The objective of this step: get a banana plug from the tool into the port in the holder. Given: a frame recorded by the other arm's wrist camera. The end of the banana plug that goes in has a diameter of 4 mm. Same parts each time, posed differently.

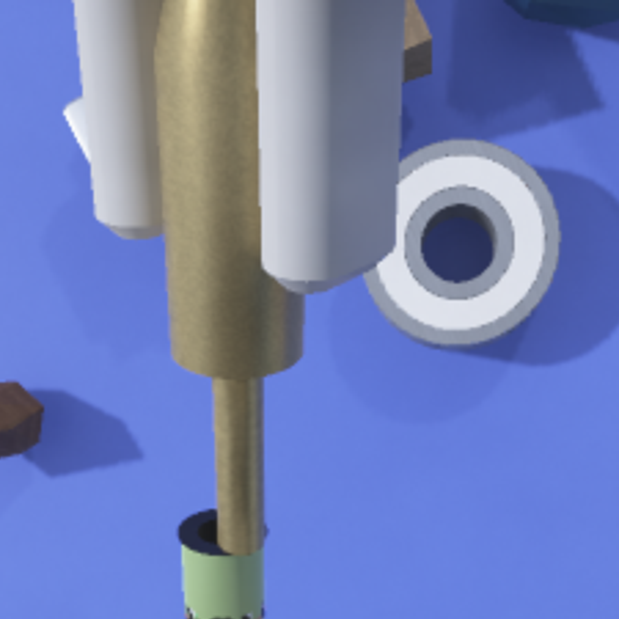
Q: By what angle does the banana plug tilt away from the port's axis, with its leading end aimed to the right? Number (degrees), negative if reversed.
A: 0
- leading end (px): x=241, y=547
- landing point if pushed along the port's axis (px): x=241, y=549

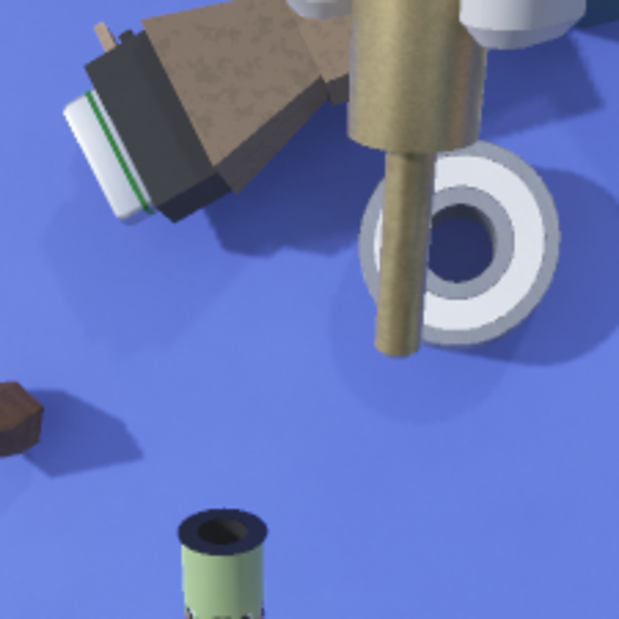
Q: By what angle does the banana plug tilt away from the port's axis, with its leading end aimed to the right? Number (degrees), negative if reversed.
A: -1
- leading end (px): x=397, y=352
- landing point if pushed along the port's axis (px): x=389, y=484

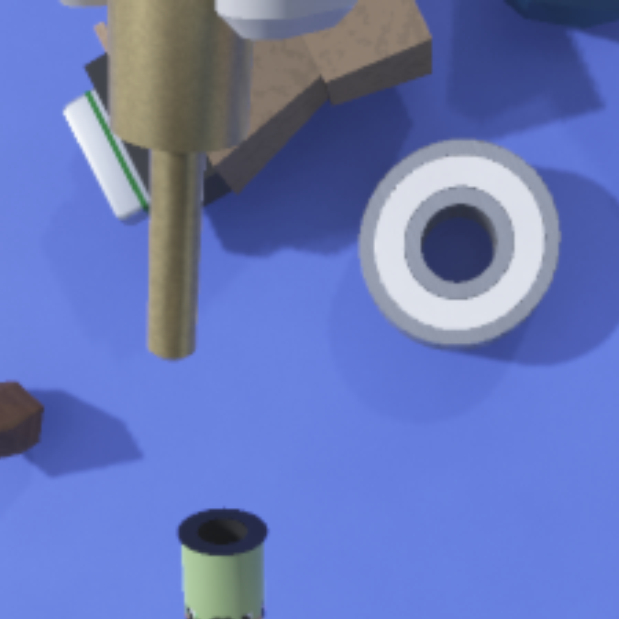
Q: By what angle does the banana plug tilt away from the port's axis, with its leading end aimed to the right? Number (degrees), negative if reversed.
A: -4
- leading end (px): x=171, y=353
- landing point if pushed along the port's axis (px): x=179, y=510

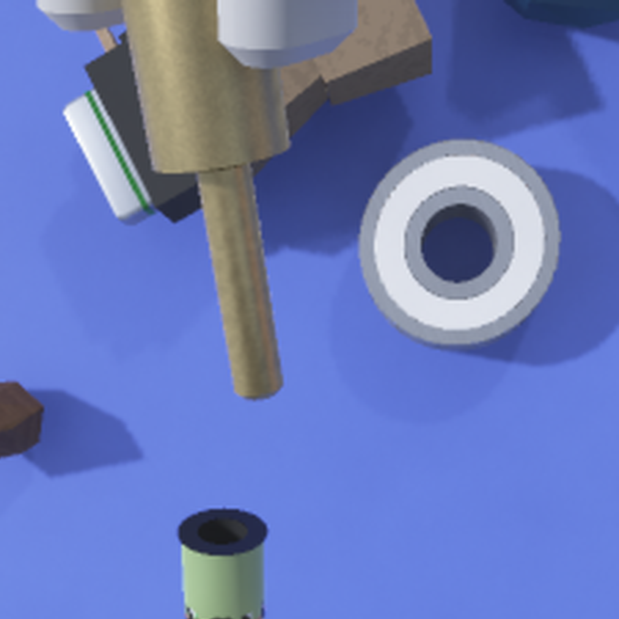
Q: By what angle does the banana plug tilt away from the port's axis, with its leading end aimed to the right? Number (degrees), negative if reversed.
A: 8
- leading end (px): x=260, y=394
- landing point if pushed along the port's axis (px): x=261, y=538

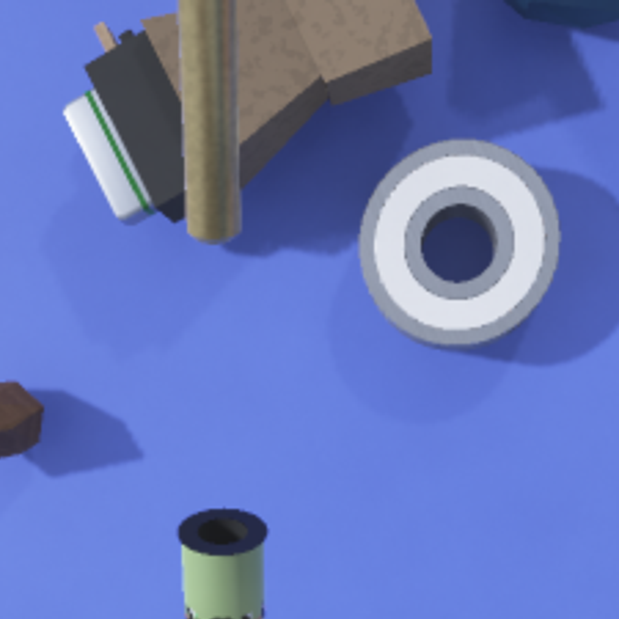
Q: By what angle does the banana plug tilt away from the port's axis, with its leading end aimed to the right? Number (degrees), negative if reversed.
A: 0
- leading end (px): x=213, y=238
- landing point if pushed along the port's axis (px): x=222, y=531

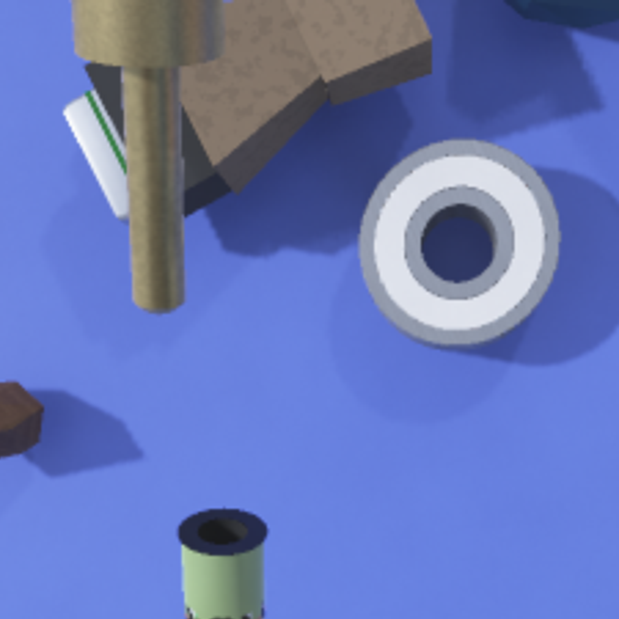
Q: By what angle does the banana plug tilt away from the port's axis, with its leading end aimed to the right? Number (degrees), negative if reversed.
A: -1
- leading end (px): x=159, y=307
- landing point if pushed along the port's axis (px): x=172, y=538

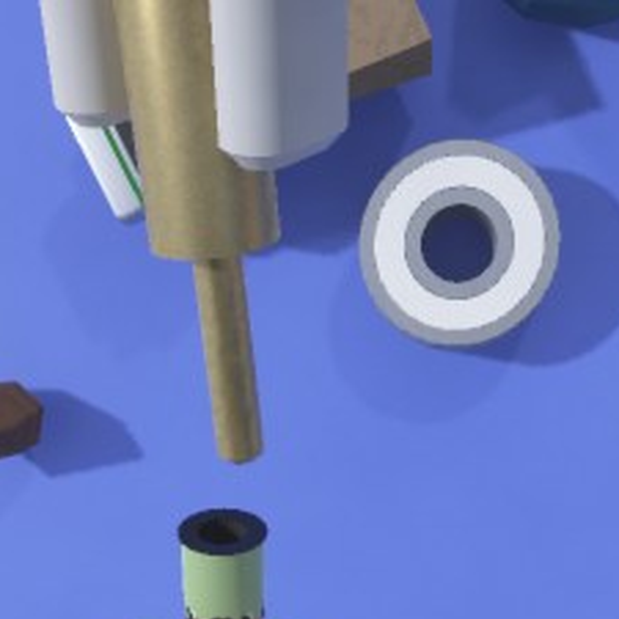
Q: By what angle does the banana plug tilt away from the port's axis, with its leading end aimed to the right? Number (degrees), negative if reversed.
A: 6
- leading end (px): x=242, y=457
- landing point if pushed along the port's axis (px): x=243, y=520

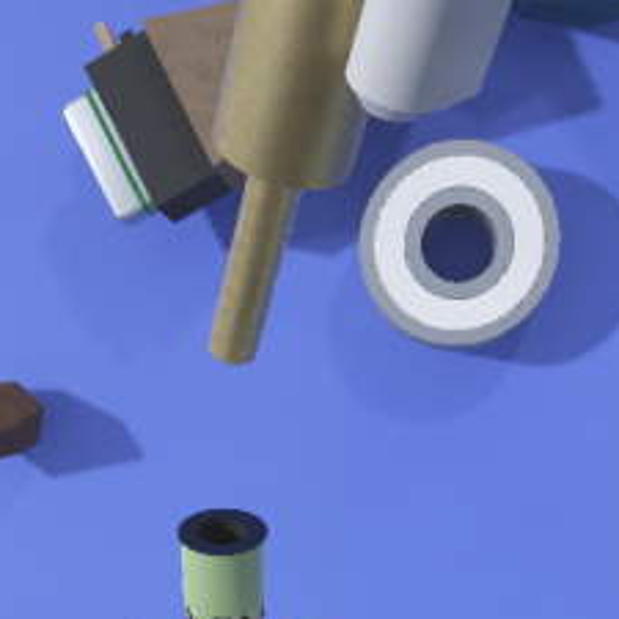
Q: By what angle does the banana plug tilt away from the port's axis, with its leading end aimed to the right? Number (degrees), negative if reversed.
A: -13
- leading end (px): x=231, y=355
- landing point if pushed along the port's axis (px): x=234, y=515
